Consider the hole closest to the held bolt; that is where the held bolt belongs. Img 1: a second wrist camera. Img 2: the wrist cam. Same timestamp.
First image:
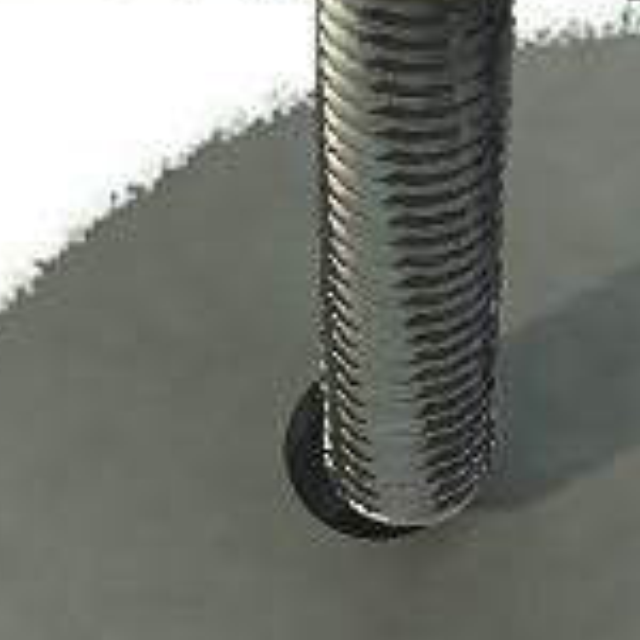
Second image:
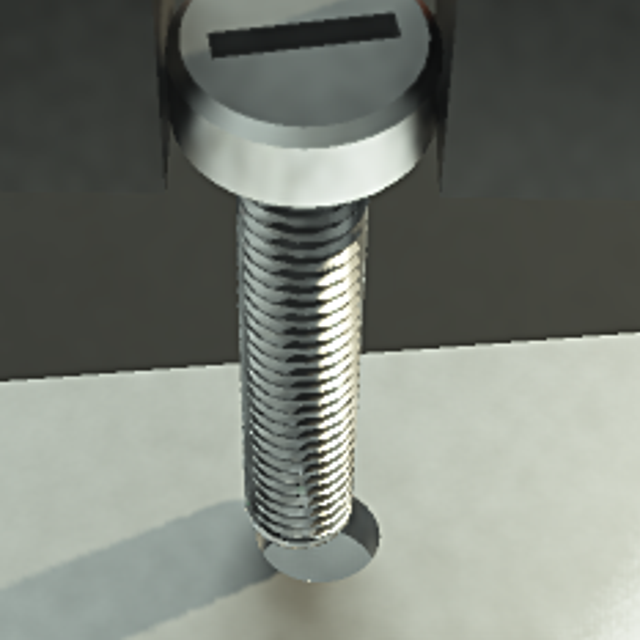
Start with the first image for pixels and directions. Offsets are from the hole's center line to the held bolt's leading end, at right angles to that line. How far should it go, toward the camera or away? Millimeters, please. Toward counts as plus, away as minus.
-1.1 mm
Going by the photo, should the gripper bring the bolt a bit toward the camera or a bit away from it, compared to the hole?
A bit away from the camera, 1.1 mm.
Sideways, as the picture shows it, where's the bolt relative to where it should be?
Too far right
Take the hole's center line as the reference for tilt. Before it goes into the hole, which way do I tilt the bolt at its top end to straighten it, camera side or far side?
Camera side
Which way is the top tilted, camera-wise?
Away from the camera.
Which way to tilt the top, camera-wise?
Toward the camera.
